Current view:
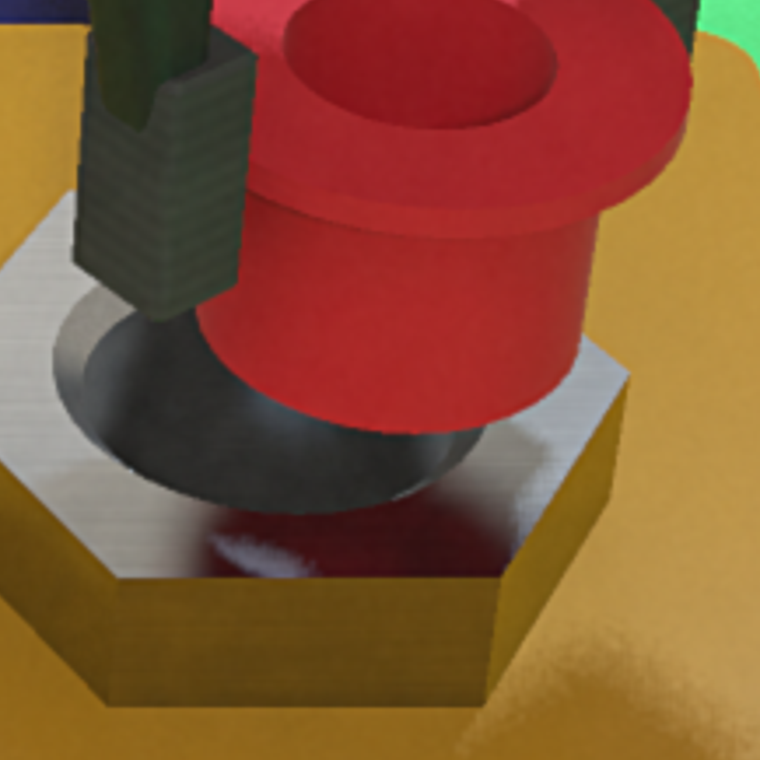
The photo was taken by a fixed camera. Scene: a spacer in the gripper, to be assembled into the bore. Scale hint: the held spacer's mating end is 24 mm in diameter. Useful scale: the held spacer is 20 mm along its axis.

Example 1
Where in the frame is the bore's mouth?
(271, 372)
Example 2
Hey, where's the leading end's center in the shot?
(387, 312)
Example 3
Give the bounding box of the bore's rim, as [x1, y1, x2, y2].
[83, 261, 461, 492]
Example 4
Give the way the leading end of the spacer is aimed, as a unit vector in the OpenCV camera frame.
[-0.02, 0.84, 0.55]
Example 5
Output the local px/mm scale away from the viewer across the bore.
9.4
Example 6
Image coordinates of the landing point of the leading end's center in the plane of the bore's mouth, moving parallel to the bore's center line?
(372, 439)
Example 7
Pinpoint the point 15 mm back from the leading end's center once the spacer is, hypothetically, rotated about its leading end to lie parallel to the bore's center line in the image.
(410, 114)
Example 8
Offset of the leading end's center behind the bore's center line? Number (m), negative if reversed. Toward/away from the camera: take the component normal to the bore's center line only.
-0.0057
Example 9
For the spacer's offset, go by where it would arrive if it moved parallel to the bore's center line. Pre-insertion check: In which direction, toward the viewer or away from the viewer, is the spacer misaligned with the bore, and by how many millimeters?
Toward the viewer, 5.7 mm
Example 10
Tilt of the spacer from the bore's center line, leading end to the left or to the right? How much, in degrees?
0°
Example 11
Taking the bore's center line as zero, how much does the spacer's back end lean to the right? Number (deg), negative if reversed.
0
